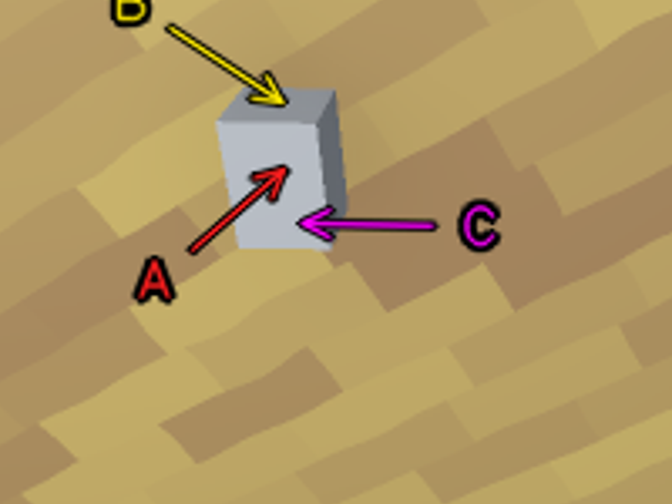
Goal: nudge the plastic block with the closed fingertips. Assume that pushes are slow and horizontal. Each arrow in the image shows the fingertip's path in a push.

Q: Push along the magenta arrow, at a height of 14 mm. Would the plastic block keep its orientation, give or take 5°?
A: No
